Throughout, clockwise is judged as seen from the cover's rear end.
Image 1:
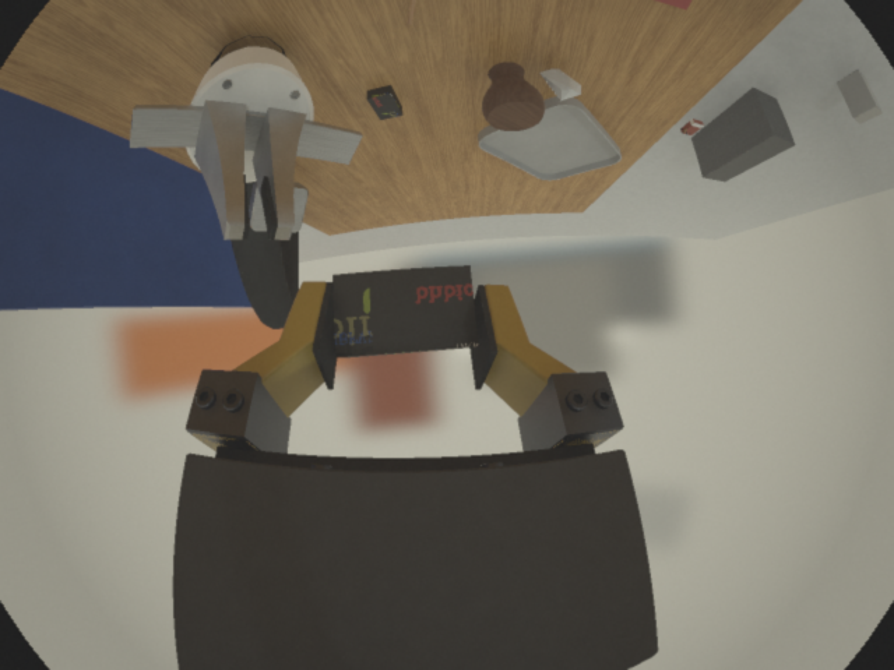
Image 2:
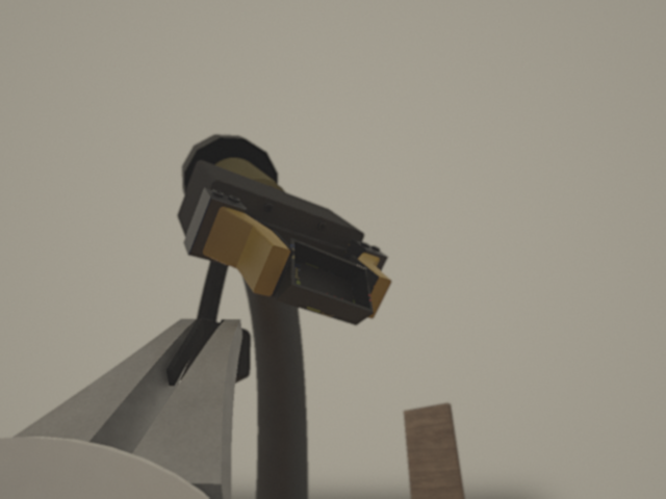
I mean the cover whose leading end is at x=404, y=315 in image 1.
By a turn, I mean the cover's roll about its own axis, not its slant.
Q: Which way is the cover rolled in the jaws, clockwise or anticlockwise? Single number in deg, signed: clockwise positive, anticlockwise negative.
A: -5
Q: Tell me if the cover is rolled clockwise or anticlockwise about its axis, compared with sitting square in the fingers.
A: anticlockwise
